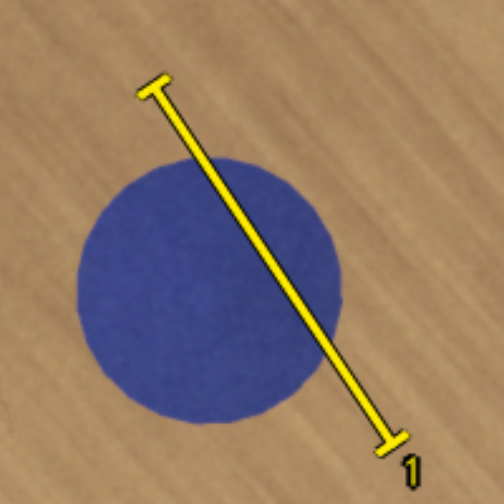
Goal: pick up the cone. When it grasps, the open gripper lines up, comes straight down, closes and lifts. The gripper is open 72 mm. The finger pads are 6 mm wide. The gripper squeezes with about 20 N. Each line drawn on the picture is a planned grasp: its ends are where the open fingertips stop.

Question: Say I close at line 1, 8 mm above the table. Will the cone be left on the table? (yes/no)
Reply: yes
